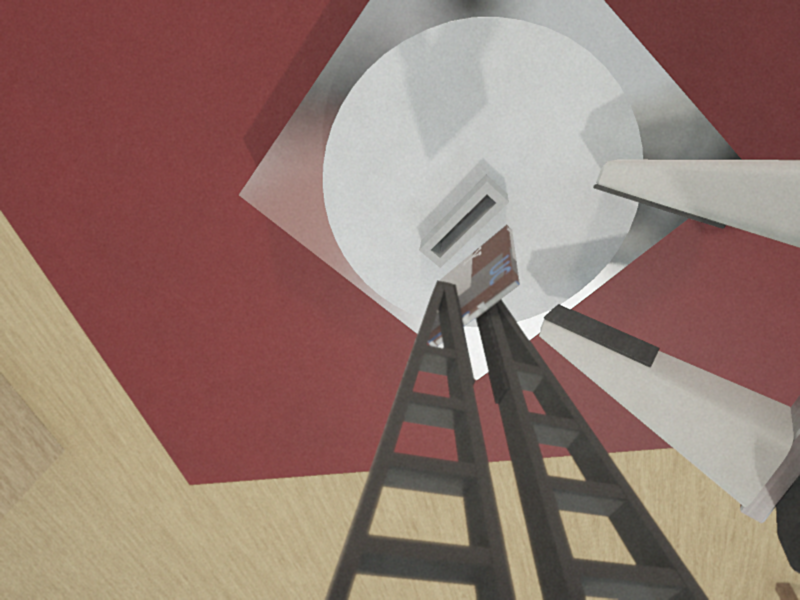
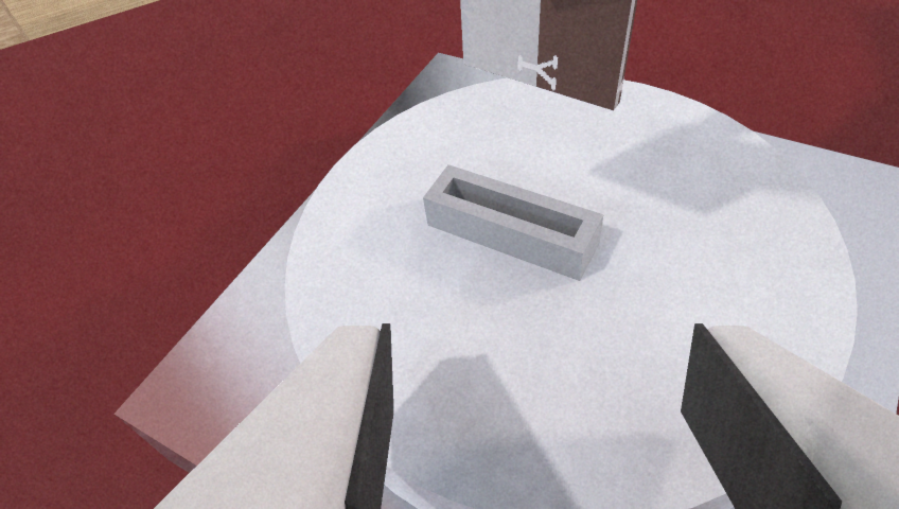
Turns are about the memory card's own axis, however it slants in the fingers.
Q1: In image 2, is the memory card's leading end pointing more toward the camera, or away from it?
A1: Away

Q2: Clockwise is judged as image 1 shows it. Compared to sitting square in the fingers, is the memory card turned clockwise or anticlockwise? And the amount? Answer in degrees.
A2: 28 deg clockwise

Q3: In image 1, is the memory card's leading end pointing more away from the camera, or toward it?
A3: Away
